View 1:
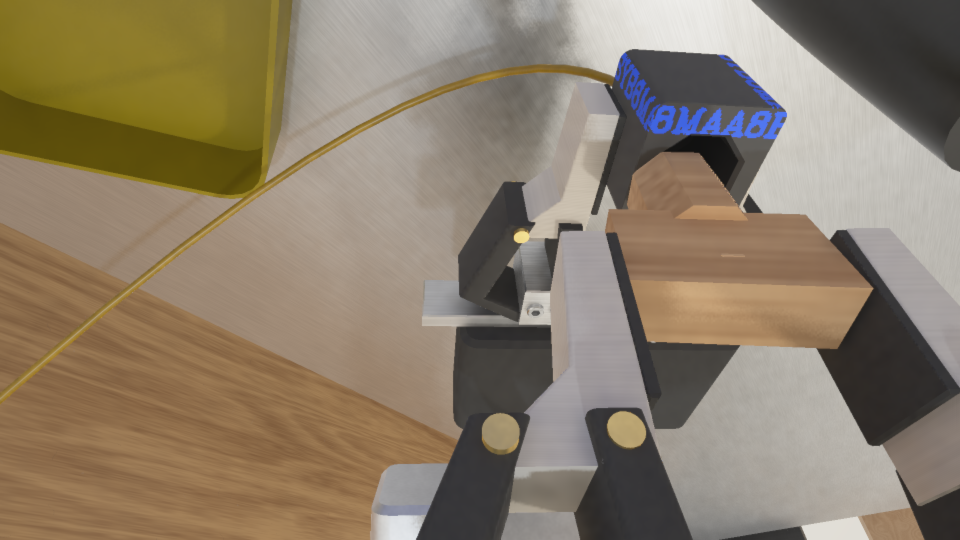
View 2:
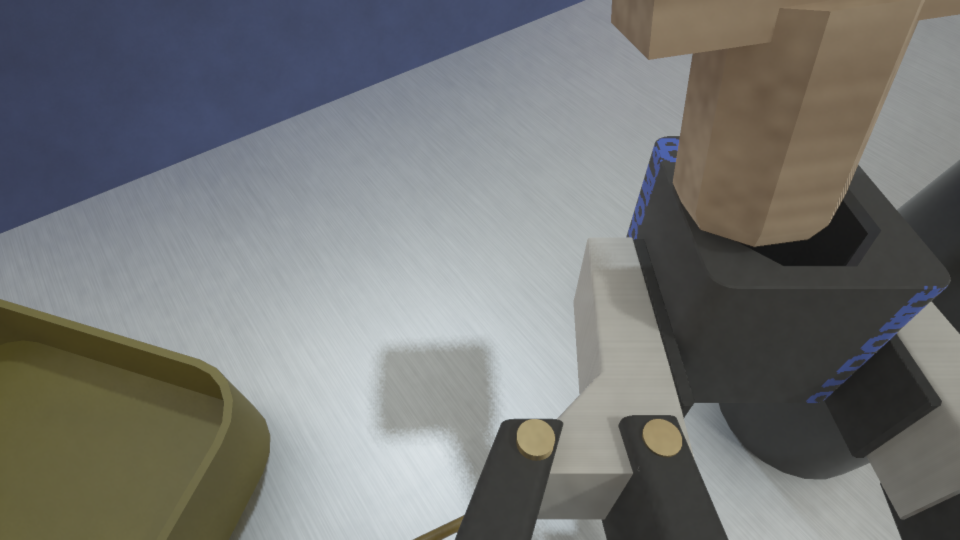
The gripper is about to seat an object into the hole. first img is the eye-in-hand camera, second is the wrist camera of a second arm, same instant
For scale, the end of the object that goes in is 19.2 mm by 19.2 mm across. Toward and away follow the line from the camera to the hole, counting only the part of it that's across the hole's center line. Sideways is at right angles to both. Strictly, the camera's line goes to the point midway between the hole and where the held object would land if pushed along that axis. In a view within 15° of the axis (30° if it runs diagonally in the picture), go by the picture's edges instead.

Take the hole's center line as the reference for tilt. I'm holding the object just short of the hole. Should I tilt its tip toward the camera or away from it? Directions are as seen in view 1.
Toward the camera.

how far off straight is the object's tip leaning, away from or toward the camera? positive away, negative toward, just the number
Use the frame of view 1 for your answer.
+10°

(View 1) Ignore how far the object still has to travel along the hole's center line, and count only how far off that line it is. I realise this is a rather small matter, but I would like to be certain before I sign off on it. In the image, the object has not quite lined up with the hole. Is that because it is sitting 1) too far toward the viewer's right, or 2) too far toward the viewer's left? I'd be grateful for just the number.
2

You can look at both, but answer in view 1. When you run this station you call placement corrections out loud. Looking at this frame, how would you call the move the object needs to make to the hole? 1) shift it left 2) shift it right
2
